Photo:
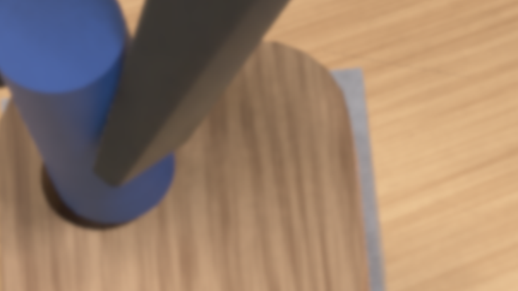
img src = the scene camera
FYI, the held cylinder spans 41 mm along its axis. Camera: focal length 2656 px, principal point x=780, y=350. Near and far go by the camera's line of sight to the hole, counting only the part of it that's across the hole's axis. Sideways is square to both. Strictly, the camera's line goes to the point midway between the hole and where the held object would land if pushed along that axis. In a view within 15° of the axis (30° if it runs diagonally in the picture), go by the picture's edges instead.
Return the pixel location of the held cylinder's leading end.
x=114, y=166
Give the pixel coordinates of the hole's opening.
x=101, y=174
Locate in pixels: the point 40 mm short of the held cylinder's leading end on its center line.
x=57, y=31
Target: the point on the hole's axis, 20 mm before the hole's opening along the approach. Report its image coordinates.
x=74, y=112
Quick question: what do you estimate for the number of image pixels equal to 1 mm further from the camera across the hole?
7.7
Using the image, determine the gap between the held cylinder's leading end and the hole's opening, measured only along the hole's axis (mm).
3.3 mm
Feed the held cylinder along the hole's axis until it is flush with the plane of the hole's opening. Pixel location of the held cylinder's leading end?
x=118, y=176
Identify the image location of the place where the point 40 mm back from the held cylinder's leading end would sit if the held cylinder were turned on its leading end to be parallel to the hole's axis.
x=57, y=31
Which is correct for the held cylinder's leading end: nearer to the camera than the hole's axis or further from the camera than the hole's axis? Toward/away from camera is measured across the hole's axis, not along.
Nearer
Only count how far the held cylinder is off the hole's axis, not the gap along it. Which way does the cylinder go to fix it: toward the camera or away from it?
Away from the camera, 1.0 mm.
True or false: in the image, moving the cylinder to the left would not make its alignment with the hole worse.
True
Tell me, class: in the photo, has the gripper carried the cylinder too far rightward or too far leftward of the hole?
It has carried it too far rightward.
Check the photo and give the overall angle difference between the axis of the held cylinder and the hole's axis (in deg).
0.0°
